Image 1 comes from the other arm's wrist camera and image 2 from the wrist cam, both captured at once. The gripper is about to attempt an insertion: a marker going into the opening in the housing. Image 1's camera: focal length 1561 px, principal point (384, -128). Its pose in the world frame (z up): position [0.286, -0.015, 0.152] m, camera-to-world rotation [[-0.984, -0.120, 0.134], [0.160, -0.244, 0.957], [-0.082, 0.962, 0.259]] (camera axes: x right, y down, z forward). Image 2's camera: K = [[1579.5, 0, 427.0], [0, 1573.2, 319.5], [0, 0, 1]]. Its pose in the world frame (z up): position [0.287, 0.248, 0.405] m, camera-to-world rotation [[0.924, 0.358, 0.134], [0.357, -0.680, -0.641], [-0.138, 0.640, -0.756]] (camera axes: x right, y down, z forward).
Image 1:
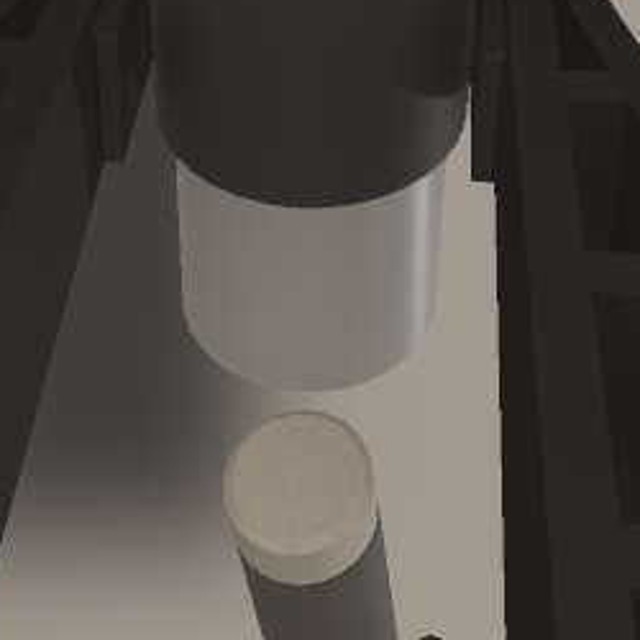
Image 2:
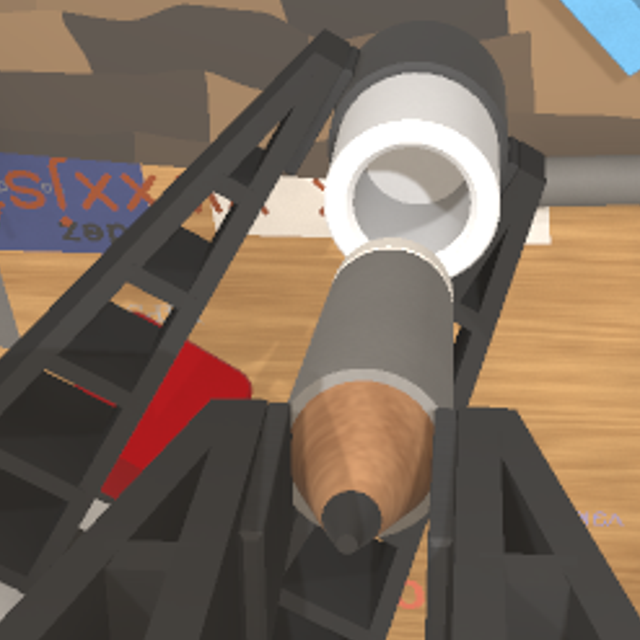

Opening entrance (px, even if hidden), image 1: (310, 293)
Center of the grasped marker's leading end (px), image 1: (297, 475)
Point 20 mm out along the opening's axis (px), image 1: (308, 431)
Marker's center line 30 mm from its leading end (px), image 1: (324, 603)
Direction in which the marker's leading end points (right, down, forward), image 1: [-0.07, -0.75, -0.66]
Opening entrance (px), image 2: (411, 205)
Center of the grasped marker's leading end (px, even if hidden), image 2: (392, 295)
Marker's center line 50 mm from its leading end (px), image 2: (372, 406)
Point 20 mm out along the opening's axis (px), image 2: (405, 261)
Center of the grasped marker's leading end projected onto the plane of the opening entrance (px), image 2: (400, 233)
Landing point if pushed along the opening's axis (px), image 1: (298, 327)

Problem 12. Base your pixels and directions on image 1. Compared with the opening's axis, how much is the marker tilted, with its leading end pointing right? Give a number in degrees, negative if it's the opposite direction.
-6

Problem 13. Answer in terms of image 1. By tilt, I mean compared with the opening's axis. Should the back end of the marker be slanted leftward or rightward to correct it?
It should be slanted leftward.

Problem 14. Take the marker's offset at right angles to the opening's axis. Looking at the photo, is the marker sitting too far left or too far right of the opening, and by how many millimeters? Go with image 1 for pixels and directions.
Too far left, 1.1 mm

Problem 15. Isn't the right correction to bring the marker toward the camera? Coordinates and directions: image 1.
No

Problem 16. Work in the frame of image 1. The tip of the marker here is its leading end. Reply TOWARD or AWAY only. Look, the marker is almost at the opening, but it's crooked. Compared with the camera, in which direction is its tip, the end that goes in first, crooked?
TOWARD

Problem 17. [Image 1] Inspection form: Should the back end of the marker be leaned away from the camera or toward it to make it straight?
The back end should be leaned 10° toward the camera.

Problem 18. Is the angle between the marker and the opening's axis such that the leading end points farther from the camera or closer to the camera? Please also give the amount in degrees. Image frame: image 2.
Farther, 12 degrees

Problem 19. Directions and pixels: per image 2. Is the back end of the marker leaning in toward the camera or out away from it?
toward
